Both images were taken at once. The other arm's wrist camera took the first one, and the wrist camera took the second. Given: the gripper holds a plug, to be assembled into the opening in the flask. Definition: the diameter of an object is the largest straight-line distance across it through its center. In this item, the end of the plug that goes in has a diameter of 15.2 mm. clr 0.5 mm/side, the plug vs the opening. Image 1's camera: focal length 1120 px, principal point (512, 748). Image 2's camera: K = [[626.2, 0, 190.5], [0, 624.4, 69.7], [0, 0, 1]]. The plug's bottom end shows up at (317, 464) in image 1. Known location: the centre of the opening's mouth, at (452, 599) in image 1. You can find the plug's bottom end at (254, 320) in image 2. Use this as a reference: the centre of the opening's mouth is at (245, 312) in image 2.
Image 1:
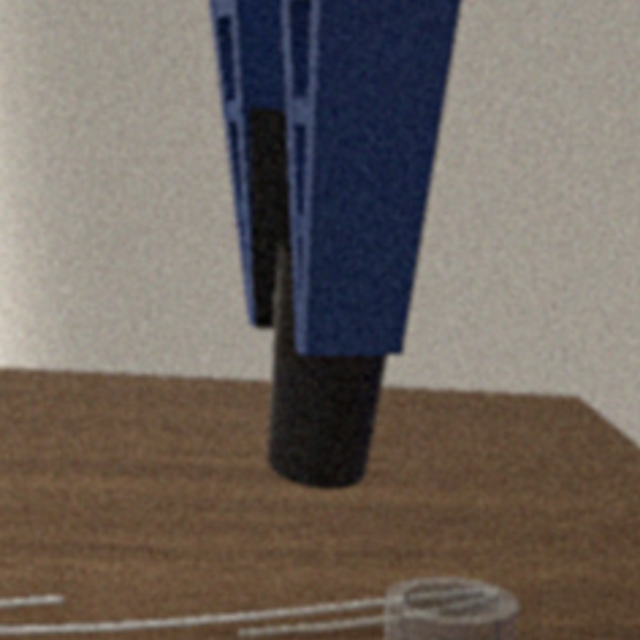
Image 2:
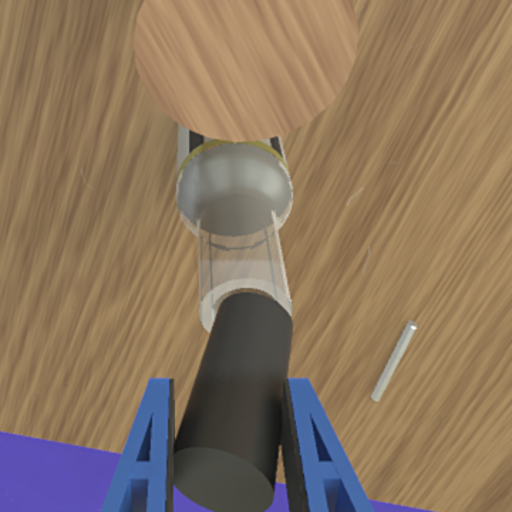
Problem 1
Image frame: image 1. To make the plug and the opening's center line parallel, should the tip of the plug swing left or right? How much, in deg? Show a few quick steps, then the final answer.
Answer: Tip at (317, 464)
10 mm back along its center line: (324, 399)
If it were straight, that would be at (317, 393)
The difference has a component of 8.8 px right
At about 7.23 px/mm, that's 8.8 / 7.23 = 1.2 mm
Its tail end leans asin(1.2 / 10) = 7° that way, so its tip points left
Final answer: 7° right
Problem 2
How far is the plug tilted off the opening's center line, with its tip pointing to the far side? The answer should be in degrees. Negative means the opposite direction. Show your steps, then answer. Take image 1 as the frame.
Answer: If it were straight, the plug would be seen about 76° from end-on
It's seen about 63° from end-on
Its tail end leans 76 - 63 = 13° to the near side, so its tip points to the far side
Final answer: 13
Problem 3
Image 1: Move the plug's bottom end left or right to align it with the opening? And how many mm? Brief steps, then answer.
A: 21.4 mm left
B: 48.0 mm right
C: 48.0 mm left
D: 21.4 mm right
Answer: Tip at (317, 464), opening at (452, 599)
Gap along the axis ≈ 23.3 mm
Pushed straight in, it lands at (317, 615)
Its miss has a component of 134.8 px left
Scale that way ≈ 6.3 px/mm
Offset = 134.8 / 6.3 = 21.4 mm
Final answer: D
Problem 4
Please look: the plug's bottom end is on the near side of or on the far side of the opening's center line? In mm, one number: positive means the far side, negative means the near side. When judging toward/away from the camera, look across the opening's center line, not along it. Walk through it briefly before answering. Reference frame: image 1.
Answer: Image 1: tip at (317, 464), opening at (452, 599)
Image 2: tip at (254, 320), opening at (245, 312)
Let g be the gap along the axis, d the offset away from image 1's camera, and s the offset to the right in image 1
s ≈ -21.4 mm
In image 1 it looks 18.1 mm out along the axis: 0.94 g + 0.34 d + 0.02 s = 18.1
In image 2 it looks 1.6 mm across the axis (right is positive): 0.88 d - 0.48 s = 1.6
Solving: g = 23.3 mm, d = -9.9 mm
Final answer: -9.9
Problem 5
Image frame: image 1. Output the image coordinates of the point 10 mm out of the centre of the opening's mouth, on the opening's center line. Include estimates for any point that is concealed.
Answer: (455, 540)
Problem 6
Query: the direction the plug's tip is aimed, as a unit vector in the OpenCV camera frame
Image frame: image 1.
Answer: [-0.22, 0.74, 0.63]
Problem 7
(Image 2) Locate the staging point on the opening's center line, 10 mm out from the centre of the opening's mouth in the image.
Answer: (249, 348)
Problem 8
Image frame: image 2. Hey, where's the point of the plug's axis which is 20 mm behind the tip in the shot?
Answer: (233, 419)
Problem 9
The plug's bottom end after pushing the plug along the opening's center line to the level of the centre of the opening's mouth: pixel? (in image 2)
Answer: (245, 236)
